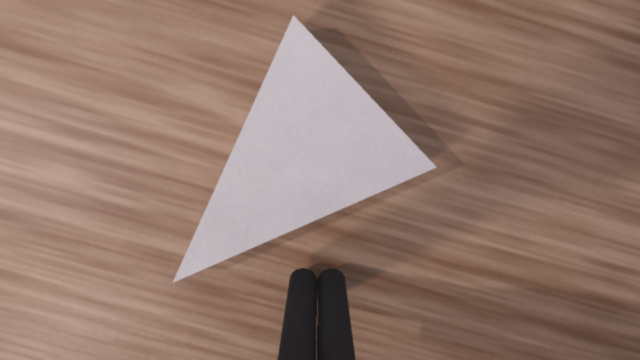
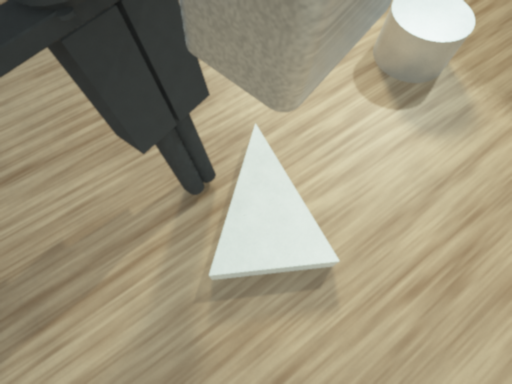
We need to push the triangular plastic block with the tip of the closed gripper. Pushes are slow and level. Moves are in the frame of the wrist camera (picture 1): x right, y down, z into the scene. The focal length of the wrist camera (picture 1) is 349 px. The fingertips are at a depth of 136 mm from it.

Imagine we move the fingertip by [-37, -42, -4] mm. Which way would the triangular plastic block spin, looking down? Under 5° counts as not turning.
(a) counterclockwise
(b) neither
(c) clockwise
c

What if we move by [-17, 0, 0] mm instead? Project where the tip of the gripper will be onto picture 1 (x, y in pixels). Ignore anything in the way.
[274, 284]
